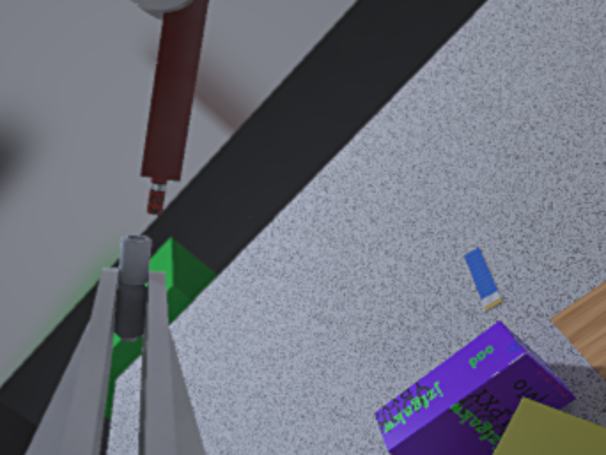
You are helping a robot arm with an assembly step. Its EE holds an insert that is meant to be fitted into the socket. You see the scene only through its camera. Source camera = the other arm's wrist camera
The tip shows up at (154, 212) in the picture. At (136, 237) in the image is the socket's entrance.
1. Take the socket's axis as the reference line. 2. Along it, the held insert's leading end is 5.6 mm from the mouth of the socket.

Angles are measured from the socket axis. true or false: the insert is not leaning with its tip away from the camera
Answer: false
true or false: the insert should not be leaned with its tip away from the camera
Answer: true
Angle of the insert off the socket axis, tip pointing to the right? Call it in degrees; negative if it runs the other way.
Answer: -3
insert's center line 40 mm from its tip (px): (181, 35)
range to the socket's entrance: 12.8 cm
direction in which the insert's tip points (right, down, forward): [-0.15, 0.97, 0.20]
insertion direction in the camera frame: [-0.09, 0.99, 0.12]
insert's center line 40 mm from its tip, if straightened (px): (169, 35)
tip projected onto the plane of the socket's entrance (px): (152, 236)
